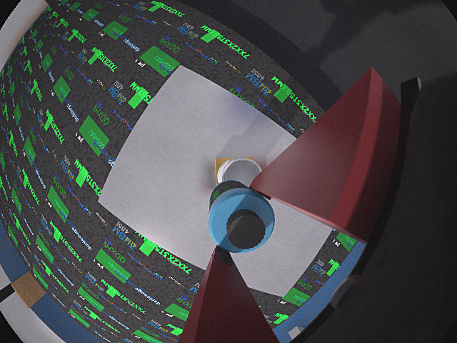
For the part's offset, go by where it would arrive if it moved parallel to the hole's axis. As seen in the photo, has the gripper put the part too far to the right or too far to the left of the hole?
It has put it too far to the left.

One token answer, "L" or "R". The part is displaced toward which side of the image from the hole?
L

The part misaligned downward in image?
Yes

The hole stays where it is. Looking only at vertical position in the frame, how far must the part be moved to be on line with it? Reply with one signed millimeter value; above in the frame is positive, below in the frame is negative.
+21.0 mm
